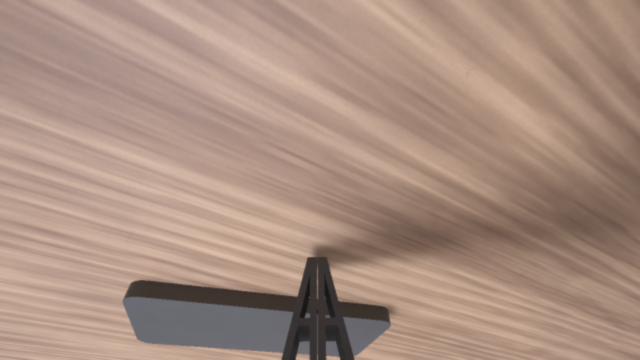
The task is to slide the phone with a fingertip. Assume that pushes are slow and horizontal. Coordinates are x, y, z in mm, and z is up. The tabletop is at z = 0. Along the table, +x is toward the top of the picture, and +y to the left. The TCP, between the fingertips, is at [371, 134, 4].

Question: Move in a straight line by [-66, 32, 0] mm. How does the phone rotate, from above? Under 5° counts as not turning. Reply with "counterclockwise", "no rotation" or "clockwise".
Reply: no rotation
